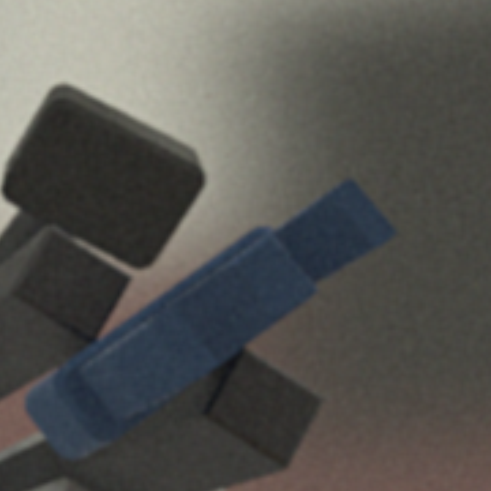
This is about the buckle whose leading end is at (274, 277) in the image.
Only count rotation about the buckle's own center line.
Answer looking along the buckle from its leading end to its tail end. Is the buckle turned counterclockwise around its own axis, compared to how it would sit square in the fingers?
No
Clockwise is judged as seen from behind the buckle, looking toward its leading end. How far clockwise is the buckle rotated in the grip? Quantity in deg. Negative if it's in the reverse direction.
-22
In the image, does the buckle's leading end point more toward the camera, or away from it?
Toward
